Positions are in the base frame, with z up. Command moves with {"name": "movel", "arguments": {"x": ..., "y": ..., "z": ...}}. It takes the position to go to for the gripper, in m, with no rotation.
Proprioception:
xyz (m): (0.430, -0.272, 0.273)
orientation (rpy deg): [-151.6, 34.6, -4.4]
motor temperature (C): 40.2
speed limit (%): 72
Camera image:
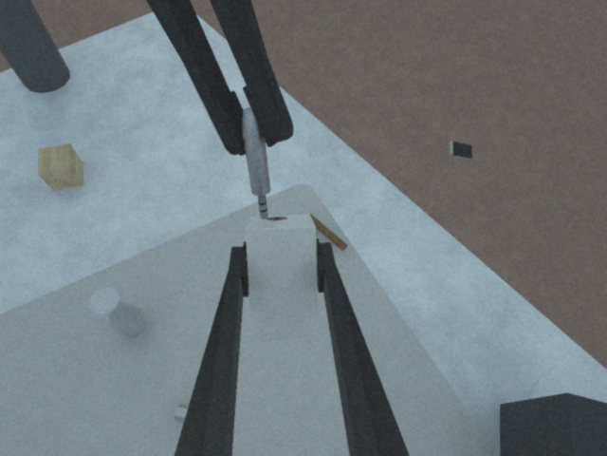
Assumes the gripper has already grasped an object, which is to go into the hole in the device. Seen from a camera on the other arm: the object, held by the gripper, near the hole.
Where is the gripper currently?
(0.430, -0.272, 0.273)
